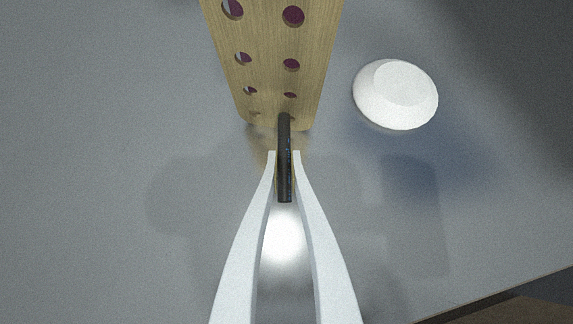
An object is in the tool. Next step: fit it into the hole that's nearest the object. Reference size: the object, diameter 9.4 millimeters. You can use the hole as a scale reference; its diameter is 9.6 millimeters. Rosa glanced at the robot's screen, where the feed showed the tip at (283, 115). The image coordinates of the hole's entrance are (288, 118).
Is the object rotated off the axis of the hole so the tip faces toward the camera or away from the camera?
toward
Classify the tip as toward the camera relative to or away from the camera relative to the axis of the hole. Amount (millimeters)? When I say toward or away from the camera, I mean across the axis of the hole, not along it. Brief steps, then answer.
Tip at (283, 115), hole at (288, 118)
Gap along the axis ≈ 0.9 mm
Pushed straight in, it lands at (284, 114)
Its miss has a component of 3.6 px toward the camera
Scale that way ≈ 0.73 px/mm
Offset = 3.6 / 0.73 = 4.9 mm
Answer: 4.9 mm toward
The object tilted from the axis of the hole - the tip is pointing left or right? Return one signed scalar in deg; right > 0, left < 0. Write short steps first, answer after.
Tip at (283, 115)
50 mm back along its center line: (284, 181)
If it were straight, that would be at (271, 179)
The difference has a component of 13.1 px right
At about 1.5 px/mm, that's 13.1 / 1.5 = 8.7 mm
Its back end leans asin(8.7 / 50) = 10° that way, so its tip points left
Answer: -10
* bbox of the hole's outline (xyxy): [282, 115, 295, 122]
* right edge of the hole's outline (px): (295, 119)
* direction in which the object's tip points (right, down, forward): [-0.01, -0.96, 0.28]
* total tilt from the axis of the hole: 11°
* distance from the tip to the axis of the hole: 6.6 mm
